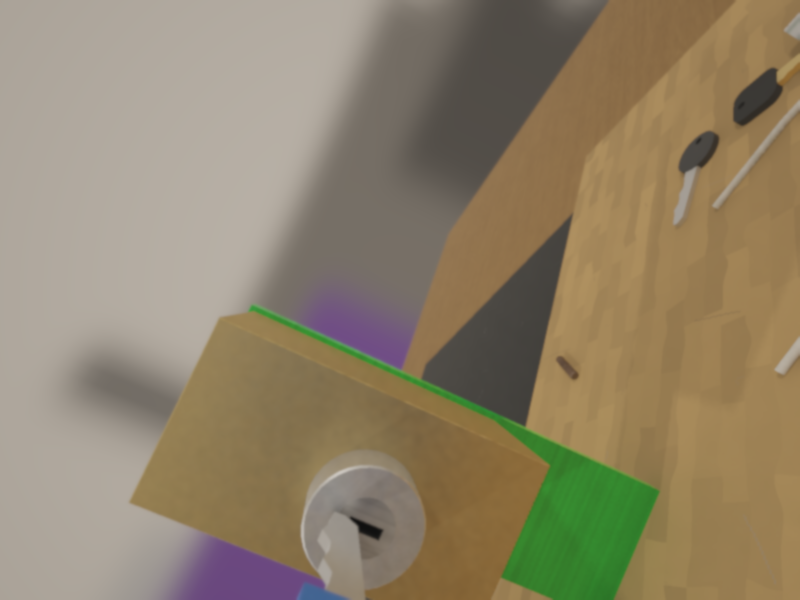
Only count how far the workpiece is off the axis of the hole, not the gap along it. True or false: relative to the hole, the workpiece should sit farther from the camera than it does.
True
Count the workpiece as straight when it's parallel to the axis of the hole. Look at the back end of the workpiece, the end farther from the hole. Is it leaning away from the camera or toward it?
Away
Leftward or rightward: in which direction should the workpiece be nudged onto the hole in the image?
Rightward
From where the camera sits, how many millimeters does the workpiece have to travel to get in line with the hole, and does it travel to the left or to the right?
5.9 mm, to the right
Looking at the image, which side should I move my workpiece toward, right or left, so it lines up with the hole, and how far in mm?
Right, 5.9 mm
